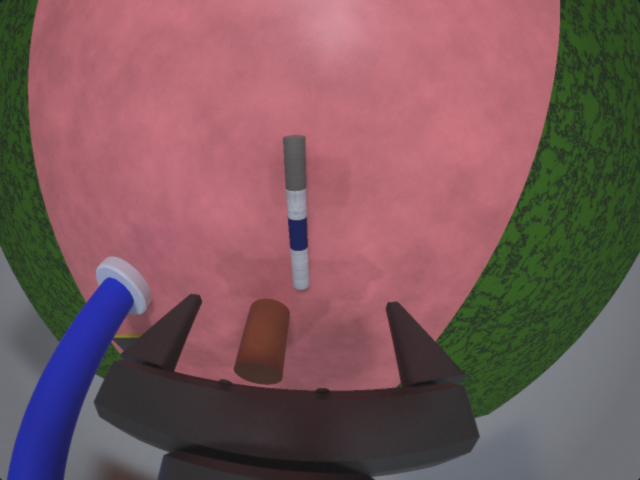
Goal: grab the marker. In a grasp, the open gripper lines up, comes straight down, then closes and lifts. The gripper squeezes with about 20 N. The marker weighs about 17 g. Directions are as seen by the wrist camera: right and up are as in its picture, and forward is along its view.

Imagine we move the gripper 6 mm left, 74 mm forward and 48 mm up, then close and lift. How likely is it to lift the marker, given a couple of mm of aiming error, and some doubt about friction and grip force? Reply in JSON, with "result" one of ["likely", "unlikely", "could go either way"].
{"result": "could go either way"}

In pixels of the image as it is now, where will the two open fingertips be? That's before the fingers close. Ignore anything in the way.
[233, 222] and [356, 224]

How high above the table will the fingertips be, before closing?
13 mm
